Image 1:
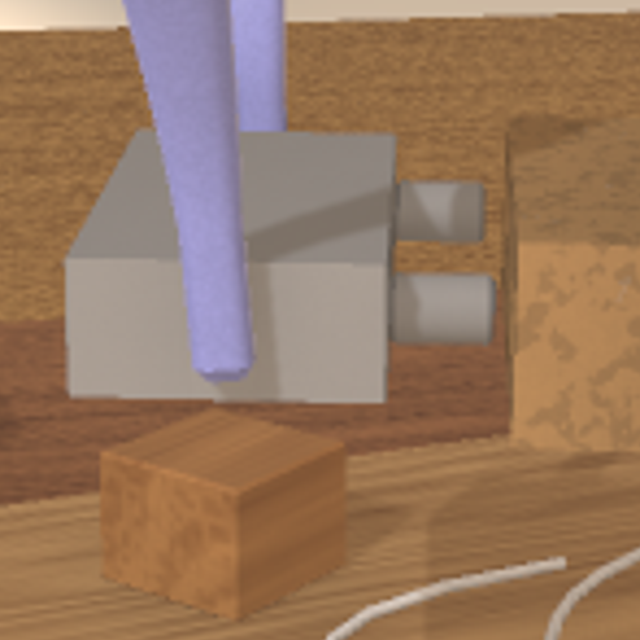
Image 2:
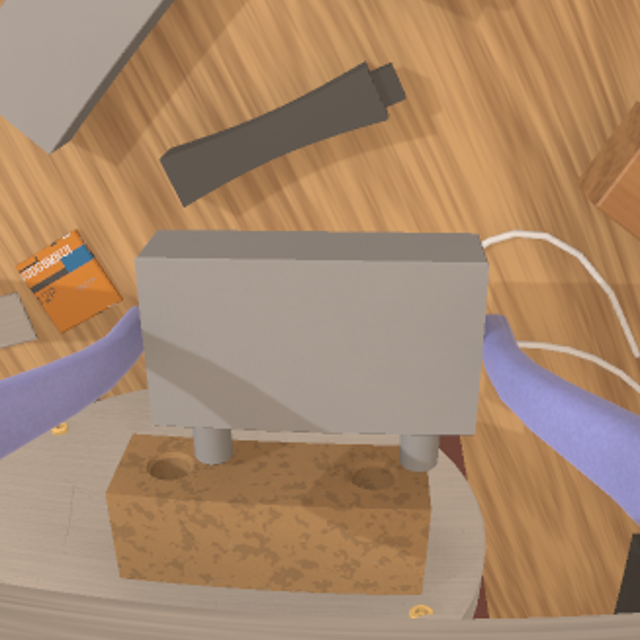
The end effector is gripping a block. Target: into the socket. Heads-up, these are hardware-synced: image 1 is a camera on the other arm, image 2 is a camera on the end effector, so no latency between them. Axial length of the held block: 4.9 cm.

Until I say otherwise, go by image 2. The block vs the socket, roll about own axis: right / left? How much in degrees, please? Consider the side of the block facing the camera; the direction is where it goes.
left, 1 degree

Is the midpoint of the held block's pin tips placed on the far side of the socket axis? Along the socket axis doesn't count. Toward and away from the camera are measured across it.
yes

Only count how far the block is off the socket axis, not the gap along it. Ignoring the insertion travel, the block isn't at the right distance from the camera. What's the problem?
It's too far from the camera.

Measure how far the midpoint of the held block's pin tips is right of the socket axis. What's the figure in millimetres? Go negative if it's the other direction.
+10

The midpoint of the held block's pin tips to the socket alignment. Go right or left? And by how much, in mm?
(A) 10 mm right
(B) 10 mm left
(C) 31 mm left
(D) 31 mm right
B

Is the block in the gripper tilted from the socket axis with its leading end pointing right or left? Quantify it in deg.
right, 1 degree

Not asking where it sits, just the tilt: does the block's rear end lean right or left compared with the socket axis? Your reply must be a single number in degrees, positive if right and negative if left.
-1

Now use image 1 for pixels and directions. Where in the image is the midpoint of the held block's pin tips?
(489, 257)

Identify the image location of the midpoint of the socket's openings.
(508, 264)

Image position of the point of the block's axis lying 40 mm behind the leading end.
(177, 250)

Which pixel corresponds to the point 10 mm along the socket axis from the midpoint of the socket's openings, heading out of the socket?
(427, 262)

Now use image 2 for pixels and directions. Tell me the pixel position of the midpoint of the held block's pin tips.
(315, 460)

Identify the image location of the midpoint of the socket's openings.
(270, 471)

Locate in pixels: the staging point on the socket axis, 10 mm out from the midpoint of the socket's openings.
(269, 433)

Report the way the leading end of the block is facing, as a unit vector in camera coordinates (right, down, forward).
[0.02, 0.94, 0.35]

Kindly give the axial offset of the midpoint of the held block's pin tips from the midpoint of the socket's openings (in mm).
2 mm

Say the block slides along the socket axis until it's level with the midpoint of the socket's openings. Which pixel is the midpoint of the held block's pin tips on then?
(315, 468)

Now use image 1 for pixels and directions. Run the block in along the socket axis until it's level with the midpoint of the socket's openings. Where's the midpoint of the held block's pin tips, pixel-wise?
(506, 258)
